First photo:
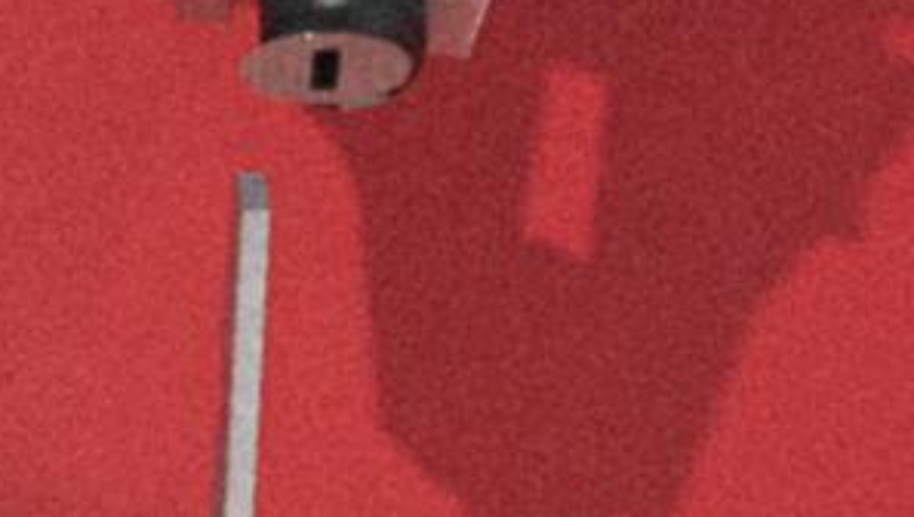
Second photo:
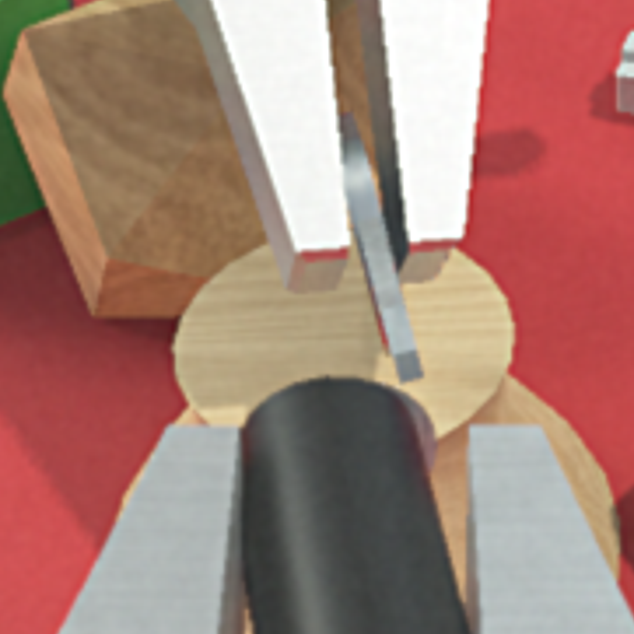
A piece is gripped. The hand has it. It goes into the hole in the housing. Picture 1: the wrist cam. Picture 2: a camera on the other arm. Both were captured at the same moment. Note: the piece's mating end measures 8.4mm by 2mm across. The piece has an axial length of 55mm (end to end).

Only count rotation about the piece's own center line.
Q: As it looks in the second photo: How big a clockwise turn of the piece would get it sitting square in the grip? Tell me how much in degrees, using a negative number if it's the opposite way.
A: 11
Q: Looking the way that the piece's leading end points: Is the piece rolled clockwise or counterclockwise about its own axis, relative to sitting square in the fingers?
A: Clockwise
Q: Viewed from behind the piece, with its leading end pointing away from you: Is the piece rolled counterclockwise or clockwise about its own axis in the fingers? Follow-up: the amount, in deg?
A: 11° clockwise
